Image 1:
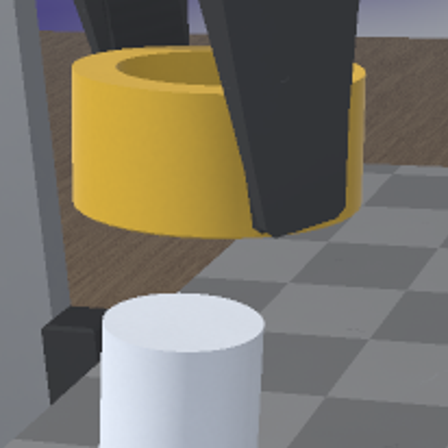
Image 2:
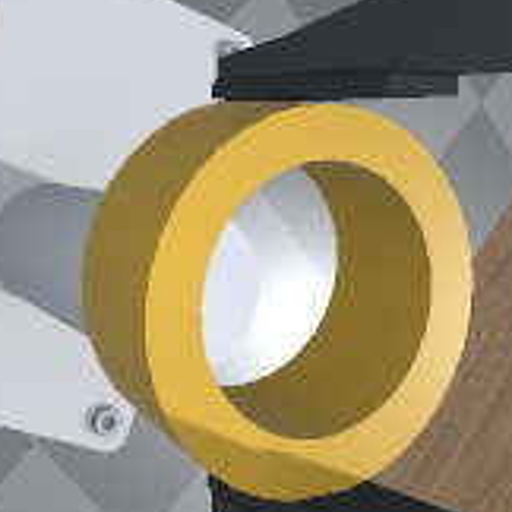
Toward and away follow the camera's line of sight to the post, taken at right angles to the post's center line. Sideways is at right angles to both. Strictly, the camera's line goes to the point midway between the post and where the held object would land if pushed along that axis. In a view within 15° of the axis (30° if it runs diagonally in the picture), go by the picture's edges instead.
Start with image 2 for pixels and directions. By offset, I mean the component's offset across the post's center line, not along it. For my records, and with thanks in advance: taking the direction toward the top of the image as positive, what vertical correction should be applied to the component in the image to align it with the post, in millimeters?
-4.8 mm

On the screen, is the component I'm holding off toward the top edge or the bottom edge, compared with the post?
top

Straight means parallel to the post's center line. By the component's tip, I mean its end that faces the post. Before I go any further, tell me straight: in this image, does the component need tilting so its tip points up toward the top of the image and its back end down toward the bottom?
No

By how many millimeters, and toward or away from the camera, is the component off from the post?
3.5 mm toward the camera.

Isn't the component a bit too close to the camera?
Yes

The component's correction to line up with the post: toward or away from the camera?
Away
